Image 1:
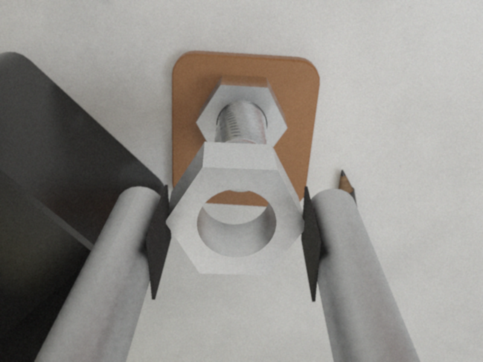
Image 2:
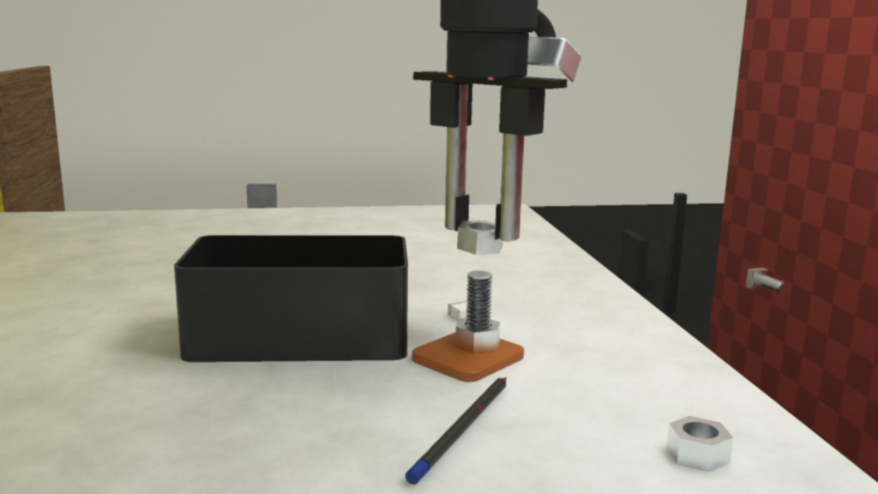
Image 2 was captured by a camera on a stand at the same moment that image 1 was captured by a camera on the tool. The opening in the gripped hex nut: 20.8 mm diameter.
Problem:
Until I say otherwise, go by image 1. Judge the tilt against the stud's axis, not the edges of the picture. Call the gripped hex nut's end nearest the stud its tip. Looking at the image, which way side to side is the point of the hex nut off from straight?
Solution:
Left
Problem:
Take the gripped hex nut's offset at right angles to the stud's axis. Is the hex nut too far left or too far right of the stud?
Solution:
left
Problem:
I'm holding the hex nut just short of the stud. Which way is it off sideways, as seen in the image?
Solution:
Left.
